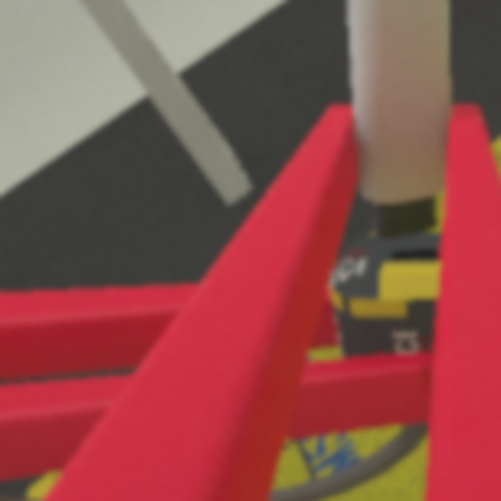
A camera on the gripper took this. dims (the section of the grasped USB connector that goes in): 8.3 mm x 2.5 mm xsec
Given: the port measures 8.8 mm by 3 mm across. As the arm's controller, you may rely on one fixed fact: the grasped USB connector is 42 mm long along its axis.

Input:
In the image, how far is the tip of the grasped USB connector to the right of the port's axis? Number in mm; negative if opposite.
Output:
-1.4

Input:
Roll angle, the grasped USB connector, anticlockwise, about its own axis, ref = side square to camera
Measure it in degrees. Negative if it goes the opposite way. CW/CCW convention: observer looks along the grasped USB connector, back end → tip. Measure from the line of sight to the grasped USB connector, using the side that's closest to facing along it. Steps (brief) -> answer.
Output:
Across its tip, its midline runs from (376, 237) to (437, 225)
Square to the camera, that would run from (375, 232) to (438, 229)
So it's rolled about 14° anticlockwise
Answer: 14

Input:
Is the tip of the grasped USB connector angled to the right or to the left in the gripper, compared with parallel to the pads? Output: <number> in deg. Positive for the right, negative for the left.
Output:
0

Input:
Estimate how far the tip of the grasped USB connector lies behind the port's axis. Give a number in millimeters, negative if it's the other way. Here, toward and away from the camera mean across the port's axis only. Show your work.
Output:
Tip at (406, 231), port at (421, 255)
Gap along the axis ≈ 11.0 mm
Pushed straight in, it lands at (417, 303)
Its miss has a component of 46.2 px toward the viewer
Scale that way ≈ 4.07 px/mm
Offset = 46.2 / 4.07 = 11.4 mm
Answer: -11.4

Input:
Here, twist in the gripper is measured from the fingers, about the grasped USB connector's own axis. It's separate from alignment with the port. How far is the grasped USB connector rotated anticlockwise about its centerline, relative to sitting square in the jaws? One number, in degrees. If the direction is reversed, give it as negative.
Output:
17

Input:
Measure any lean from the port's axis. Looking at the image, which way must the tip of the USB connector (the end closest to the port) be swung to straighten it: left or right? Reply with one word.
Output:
right

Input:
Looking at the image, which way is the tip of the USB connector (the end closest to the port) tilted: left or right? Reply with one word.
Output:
left

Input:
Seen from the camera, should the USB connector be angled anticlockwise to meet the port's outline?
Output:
No

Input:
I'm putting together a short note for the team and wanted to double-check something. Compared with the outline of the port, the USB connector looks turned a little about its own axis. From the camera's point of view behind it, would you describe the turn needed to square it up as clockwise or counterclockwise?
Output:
Clockwise

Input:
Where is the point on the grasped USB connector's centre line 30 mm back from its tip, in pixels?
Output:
(399, 23)

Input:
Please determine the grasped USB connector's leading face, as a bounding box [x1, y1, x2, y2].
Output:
[375, 221, 438, 240]

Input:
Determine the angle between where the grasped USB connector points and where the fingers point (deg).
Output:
75°

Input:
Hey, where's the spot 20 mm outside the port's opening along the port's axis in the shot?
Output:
(402, 128)

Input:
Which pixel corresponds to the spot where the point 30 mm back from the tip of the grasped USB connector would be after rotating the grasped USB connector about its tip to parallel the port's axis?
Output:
(375, 18)
